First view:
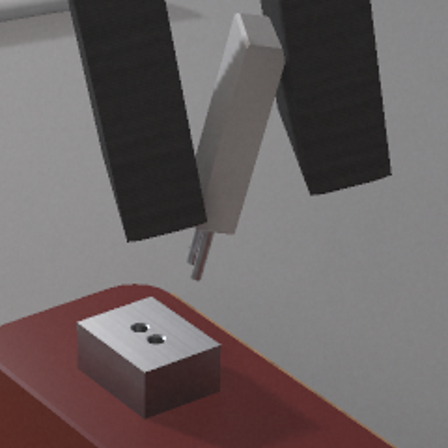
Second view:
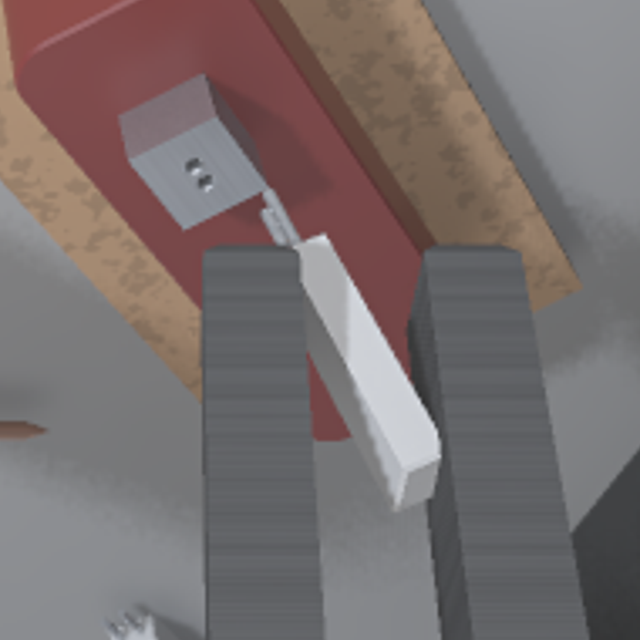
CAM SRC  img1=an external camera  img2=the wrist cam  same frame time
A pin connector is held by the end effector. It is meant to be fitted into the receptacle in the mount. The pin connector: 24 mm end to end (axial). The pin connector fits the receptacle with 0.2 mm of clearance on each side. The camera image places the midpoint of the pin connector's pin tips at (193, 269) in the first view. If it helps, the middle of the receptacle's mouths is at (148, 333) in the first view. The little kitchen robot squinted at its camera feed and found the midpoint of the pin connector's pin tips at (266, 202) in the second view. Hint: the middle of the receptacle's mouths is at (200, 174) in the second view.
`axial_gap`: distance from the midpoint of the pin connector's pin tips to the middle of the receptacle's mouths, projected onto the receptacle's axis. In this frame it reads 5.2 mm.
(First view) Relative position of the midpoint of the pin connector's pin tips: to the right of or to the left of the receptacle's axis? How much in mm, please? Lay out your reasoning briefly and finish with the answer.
Tip at (193, 269), receptacle at (148, 333)
Gap along the axis ≈ 5.2 mm
Pushed straight in, it lands at (193, 320)
Its miss has a component of 45.1 px to the right
Scale that way ≈ 11.13 px/mm
Offset = 45.1 / 11.13 = 4.1 mm
Answer: right, 4.1 mm
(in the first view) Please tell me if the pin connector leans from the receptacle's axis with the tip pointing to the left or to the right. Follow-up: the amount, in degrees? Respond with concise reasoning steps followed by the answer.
Tip at (193, 269)
20 mm back along its center line: (249, 74)
If it were straight, that would be at (195, 63)
The difference has a component of 53.2 px to the right
At about 11.86 px/mm, that's 53.2 / 11.86 = 4.5 mm
Its tail end leans asin(4.5 / 20) = 13° that way, so its tip points to the left
Answer: left, 13 degrees
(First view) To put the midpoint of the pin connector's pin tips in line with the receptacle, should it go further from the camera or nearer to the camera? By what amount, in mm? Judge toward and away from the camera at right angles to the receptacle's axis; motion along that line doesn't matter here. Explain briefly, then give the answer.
The first view: tip at (193, 269), receptacle at (148, 333)
The second view: tip at (266, 202), receptacle at (200, 174)
Let g be the gap along the axis, d the offset away from the first view's camera, and s the offset to the right in the first view
s ≈ 4.1 mm
In the first view it looks 5.7 mm out along the axis: 0.86 g + 0.5 d - 0.01 s = 5.7
In the second view it looks 3.5 mm out along the axis: 0.77 g - 0.6 d + 0.22 s = 3.5
Solving: g = 5.3 mm, d = 2.4 mm
Answer: nearer, 2.4 mm
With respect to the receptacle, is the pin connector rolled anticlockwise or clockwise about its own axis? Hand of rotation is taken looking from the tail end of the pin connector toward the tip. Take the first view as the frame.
clockwise
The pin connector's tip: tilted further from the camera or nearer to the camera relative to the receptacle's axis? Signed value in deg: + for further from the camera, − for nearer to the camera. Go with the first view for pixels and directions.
3
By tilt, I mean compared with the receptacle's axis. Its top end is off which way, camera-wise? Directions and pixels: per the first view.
Toward the camera.
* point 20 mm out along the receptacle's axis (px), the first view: (147, 132)
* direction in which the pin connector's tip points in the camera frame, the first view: [-0.16, 0.78, 0.60]
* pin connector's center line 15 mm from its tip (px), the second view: (356, 366)
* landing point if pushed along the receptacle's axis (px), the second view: (251, 152)
